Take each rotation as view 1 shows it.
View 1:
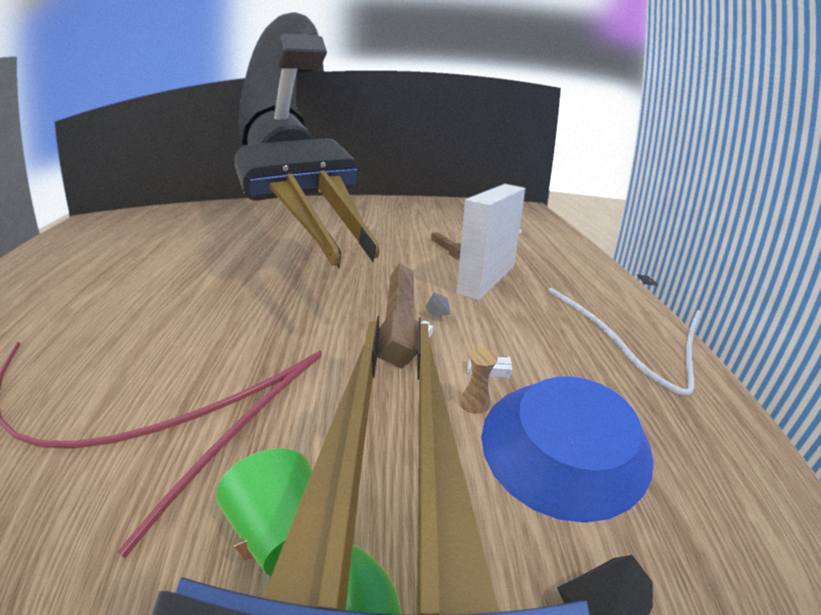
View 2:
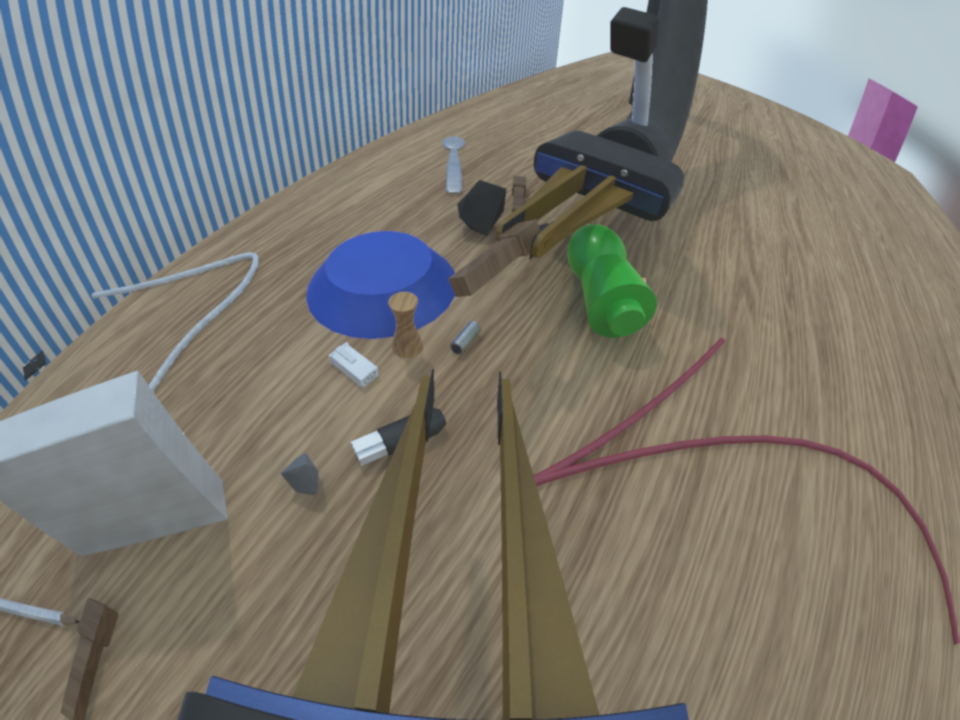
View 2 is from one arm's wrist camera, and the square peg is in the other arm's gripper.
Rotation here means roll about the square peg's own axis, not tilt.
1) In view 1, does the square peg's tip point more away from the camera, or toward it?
Away
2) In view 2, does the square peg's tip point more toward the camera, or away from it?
Toward
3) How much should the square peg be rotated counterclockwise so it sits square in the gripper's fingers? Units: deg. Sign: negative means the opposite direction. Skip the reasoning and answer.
31
